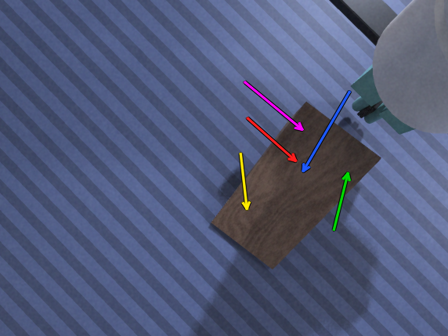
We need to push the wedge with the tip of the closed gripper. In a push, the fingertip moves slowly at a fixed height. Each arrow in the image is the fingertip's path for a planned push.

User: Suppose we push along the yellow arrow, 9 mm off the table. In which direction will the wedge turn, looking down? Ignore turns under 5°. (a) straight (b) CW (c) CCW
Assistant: c
